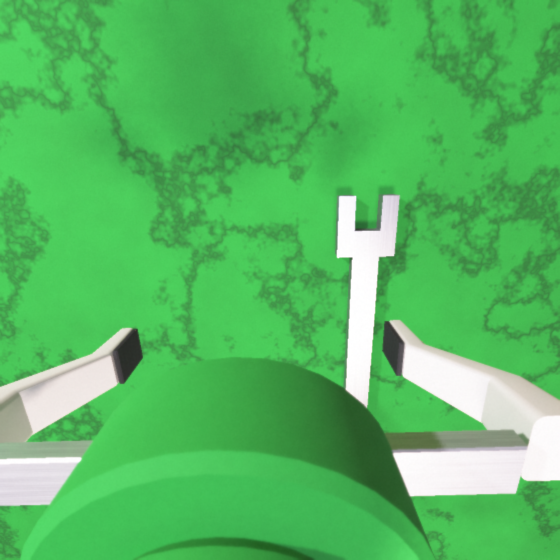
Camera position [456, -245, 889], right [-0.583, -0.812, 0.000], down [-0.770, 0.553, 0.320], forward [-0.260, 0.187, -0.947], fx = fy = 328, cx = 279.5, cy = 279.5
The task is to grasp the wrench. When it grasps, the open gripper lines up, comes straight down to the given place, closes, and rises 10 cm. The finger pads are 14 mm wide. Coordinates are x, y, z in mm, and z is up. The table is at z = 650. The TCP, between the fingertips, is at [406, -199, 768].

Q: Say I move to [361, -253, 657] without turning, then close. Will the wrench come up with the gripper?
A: Yes

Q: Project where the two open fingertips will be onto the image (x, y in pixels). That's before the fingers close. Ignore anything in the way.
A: [295, 273] and [432, 268]

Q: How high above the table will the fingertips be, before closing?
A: 7 mm

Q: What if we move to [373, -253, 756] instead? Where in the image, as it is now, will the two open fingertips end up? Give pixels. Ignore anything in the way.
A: [291, 320] and [518, 313]

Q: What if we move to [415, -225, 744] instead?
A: [189, 274] and [406, 267]
